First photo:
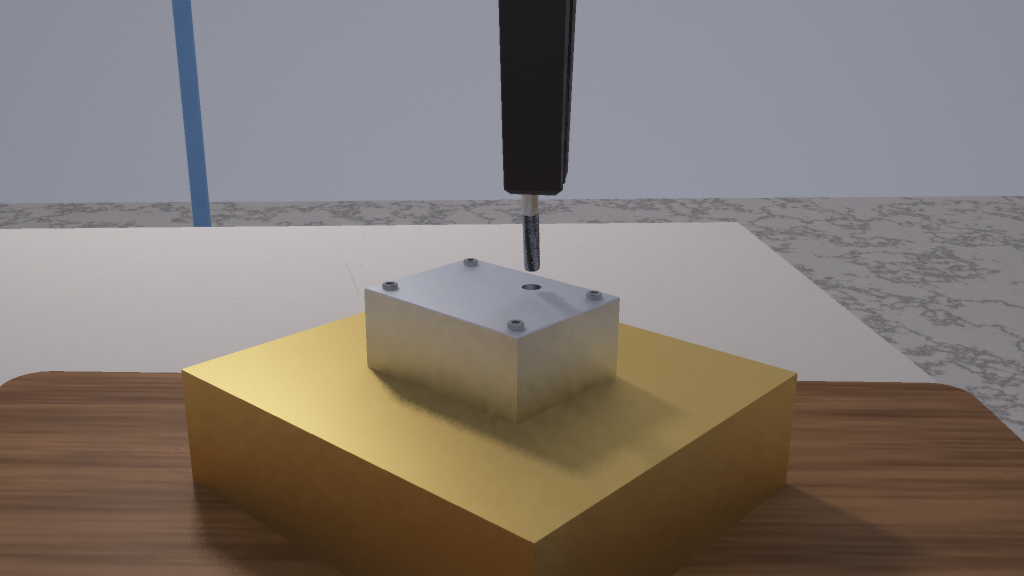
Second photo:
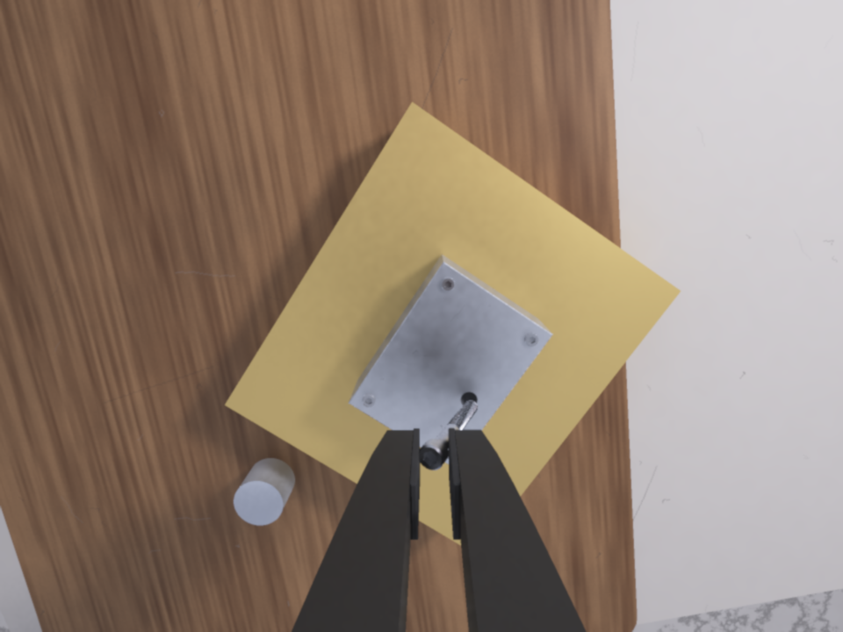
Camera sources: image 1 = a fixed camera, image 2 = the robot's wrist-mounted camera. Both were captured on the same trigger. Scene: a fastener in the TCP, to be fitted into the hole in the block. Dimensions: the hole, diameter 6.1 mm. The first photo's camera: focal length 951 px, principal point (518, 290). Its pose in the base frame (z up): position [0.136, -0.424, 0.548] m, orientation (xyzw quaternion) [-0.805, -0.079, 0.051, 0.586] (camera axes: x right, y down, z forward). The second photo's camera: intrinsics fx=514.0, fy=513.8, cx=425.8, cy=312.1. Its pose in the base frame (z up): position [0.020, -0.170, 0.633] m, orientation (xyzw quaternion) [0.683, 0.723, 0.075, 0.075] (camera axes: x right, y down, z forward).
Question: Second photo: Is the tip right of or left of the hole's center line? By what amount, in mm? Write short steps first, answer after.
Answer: Tip at (471, 406), hole at (469, 399)
Gap along the axis ≈ 6.1 mm
Pushed straight in, it lands at (469, 400)
Its miss has a component of 0.8 px right
Scale that way ≈ 2.79 px/mm
Offset = 0.8 / 2.79 = 0.3 mm
Answer: 0.3 mm right
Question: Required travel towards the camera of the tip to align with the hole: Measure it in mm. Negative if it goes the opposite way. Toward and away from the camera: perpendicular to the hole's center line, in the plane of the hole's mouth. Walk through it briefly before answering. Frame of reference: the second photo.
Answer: The second photo: tip at (471, 406), hole at (469, 399)
The first photo: tip at (532, 267), hole at (531, 287)
Let g be the gap along the axis, d the offset away from the second photo's camera, and s the offset to the right in the second photo
s ≈ 0.3 mm
In the second photo it looks 2.4 mm out along the axis: 0.38 g + 0.93 d = 2.4
In the first photo it looks 5.9 mm out along the axis: 0.95 g + 0.03 d + 0.3 s = 5.9
Solving: g = 6.1 mm, d = 0.1 mm
Answer: 0.1
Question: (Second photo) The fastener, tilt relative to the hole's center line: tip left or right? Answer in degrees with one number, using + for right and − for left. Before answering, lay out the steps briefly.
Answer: Tip at (471, 406)
30 mm back along its center line: (441, 444)
If it were straight, that would be at (479, 447)
The difference has a component of 36.9 px left
At about 3.42 px/mm, that's 36.9 / 3.42 = 10.8 mm
Its rear end leans asin(10.8 / 30) = 21° that way, so its tip points right
Answer: 21
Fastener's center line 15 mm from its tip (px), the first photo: (530, 227)
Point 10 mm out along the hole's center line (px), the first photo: (532, 255)
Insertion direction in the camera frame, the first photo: [-0.01, 0.95, 0.31]
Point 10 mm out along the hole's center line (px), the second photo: (471, 411)
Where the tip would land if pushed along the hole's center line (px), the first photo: (531, 286)
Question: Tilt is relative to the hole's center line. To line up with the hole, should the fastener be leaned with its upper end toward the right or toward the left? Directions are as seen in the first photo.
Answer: Its upper end should be leaned toward the right.
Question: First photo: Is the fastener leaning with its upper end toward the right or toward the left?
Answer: Its upper end is leaning toward the left.
